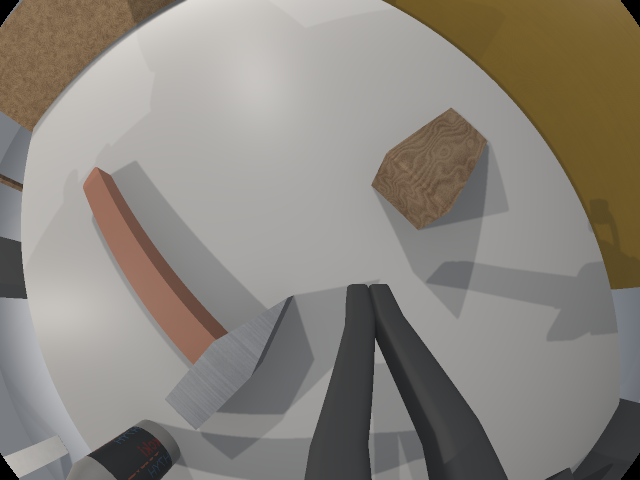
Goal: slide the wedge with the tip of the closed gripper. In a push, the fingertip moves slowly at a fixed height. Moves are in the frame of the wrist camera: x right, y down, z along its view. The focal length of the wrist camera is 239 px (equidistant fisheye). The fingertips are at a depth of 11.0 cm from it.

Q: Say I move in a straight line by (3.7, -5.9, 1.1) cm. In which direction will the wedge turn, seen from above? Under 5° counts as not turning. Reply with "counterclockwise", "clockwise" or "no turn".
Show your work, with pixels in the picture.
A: The push goes from (367, 295) to (427, 180).
In the picture, it goes mostly up.
The center of mass is at (435, 162). Projected to the push's height, it's at (446, 150).
The push's line passes through the center of mass.
Pushing up, through the center of mass, slides it with almost no turn.
Answer: no turn

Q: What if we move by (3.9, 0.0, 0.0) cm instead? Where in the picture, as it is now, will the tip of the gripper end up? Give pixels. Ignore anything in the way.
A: (439, 291)
